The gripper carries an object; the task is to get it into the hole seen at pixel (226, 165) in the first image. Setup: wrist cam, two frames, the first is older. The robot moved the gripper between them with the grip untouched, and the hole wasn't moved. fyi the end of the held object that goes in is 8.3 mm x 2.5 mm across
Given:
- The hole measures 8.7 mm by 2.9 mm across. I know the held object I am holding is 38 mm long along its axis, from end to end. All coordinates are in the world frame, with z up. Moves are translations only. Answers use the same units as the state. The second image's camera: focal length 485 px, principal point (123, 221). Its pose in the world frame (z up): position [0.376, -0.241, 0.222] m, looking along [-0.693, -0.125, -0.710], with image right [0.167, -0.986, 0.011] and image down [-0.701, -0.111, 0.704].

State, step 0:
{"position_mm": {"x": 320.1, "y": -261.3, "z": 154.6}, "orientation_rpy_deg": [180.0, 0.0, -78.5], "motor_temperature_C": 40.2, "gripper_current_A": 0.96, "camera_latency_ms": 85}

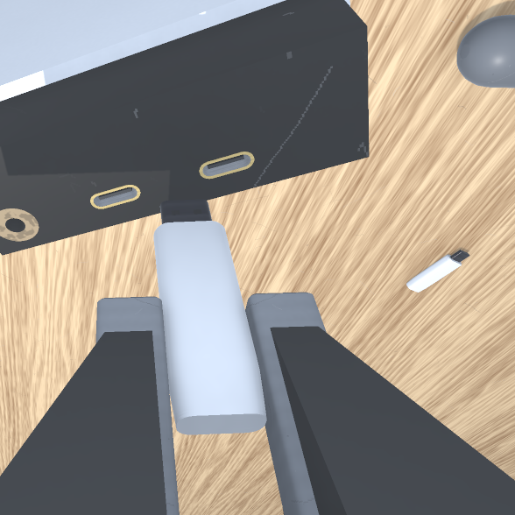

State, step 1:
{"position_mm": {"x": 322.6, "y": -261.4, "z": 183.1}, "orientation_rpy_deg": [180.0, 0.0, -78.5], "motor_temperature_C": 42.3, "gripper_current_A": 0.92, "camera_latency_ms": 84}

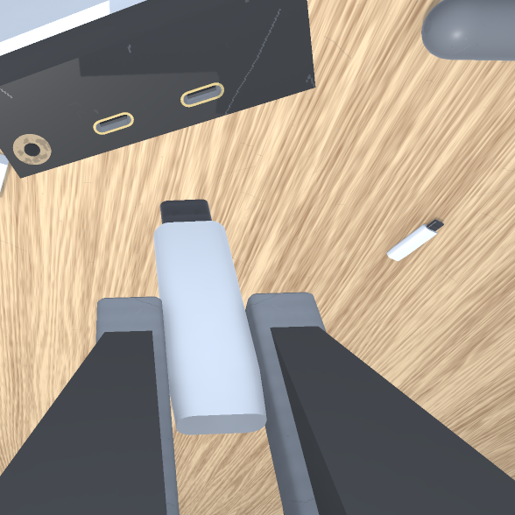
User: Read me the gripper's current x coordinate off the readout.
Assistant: 322.6

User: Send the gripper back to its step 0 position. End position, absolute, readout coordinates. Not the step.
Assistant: {"x": 320.1, "y": -261.3, "z": 154.6}

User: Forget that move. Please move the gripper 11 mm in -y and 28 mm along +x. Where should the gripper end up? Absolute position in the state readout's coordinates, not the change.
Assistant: {"x": 350.6, "y": -272.4, "z": 183.1}
